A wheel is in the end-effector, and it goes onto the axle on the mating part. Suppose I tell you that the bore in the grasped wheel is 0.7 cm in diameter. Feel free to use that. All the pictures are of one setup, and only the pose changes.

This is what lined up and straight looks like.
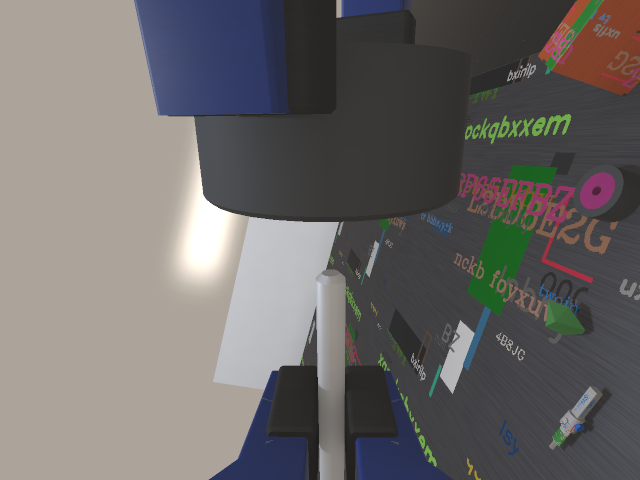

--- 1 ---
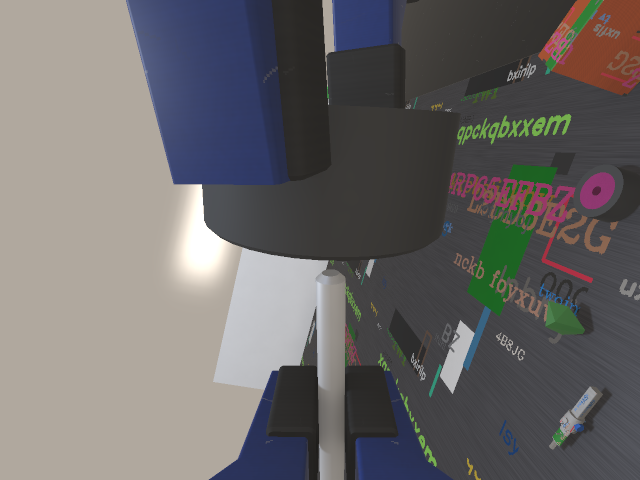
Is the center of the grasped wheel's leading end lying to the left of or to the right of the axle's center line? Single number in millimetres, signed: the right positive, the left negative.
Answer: -1.1

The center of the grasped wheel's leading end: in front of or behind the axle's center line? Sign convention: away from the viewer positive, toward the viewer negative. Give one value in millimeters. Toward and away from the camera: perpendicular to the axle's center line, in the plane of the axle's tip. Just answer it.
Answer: 2.1

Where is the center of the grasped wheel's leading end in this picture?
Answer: (323, 220)

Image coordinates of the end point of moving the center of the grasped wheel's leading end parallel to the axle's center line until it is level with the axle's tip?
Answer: (324, 268)

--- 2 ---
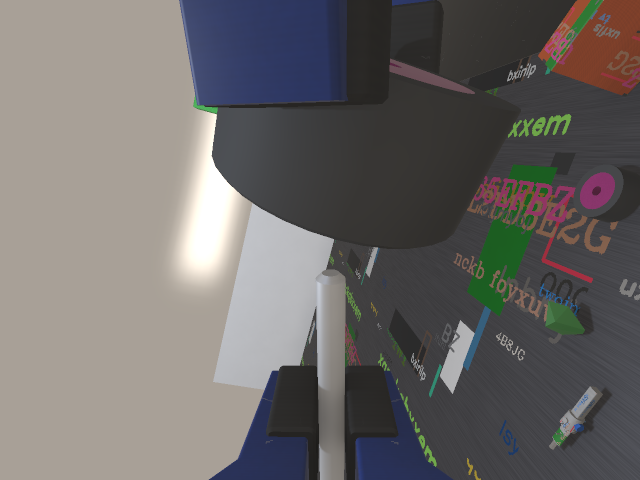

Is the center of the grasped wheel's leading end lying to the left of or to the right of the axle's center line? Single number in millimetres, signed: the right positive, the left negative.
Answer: 1.2

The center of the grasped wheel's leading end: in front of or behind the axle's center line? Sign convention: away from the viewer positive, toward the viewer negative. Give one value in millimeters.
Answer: 0.0

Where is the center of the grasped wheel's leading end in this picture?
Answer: (337, 179)

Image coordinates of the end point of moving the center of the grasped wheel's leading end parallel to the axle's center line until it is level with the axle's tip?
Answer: (337, 272)

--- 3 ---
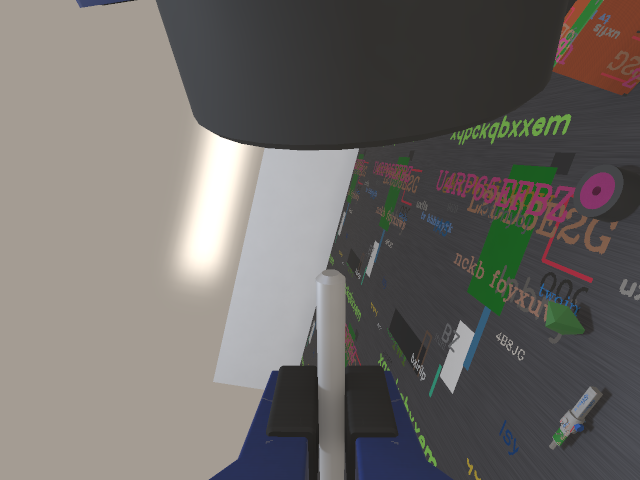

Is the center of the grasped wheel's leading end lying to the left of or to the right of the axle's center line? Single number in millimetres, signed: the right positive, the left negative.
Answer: 4.1

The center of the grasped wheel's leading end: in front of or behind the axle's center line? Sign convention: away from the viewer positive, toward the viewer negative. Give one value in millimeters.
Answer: -11.1

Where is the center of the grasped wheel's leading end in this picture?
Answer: (360, 85)

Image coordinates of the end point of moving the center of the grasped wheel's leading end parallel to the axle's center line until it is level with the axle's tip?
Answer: (356, 304)

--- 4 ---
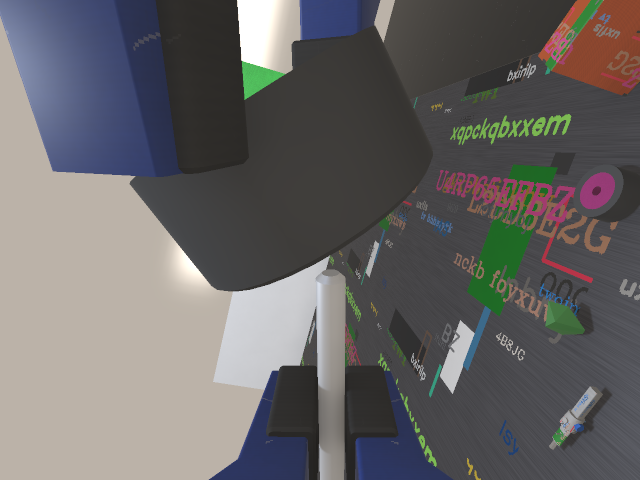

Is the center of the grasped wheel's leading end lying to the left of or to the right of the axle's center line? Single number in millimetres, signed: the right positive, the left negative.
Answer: -2.1

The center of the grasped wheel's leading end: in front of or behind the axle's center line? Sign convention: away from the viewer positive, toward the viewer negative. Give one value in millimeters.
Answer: -2.0

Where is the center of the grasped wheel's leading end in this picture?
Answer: (316, 212)

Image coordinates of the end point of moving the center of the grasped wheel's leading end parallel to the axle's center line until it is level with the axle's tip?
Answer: (318, 277)

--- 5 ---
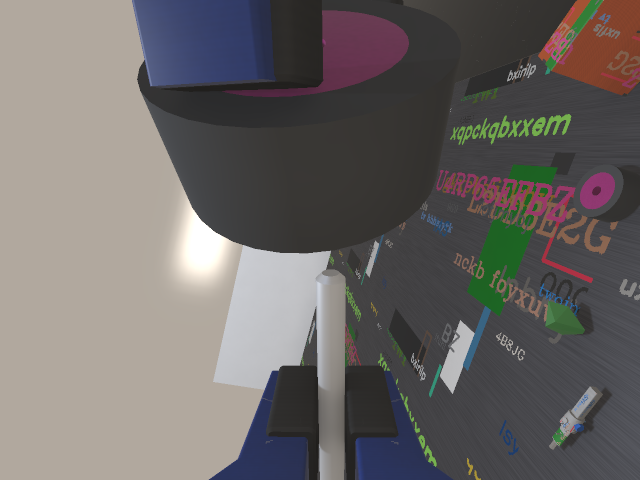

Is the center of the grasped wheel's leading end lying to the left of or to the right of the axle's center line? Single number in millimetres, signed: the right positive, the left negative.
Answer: -3.0

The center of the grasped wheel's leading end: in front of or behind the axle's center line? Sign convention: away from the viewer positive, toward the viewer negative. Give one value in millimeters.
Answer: 1.2

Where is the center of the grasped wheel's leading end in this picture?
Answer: (310, 164)

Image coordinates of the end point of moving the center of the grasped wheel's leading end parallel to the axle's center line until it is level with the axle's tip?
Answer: (313, 270)

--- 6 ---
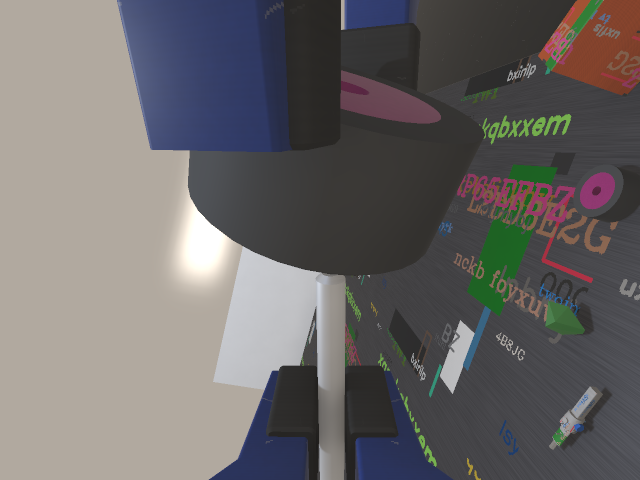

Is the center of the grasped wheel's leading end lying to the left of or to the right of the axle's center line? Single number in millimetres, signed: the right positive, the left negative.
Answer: -2.5

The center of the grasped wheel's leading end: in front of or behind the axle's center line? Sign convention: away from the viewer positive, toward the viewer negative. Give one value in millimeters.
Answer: 0.2

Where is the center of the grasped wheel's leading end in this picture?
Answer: (314, 200)

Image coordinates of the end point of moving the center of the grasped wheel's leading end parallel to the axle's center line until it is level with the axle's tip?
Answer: (315, 272)

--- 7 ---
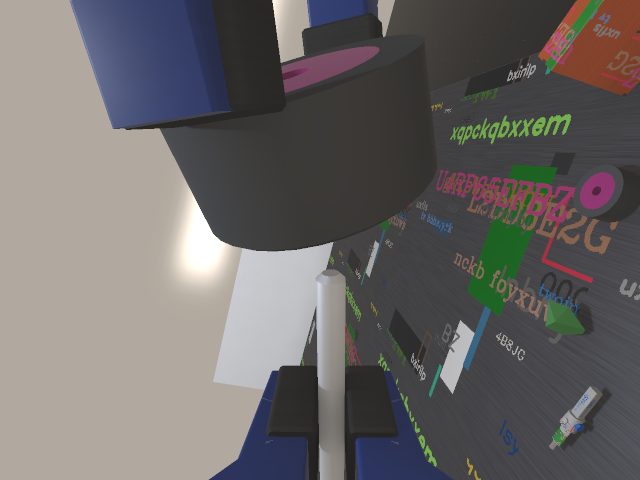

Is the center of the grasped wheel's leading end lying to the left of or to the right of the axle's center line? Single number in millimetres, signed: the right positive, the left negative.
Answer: -1.7

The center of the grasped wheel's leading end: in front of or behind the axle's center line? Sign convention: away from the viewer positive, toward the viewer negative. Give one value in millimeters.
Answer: 4.0

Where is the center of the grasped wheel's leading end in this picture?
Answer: (319, 185)

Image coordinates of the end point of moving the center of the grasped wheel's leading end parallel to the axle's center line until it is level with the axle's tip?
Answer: (320, 264)
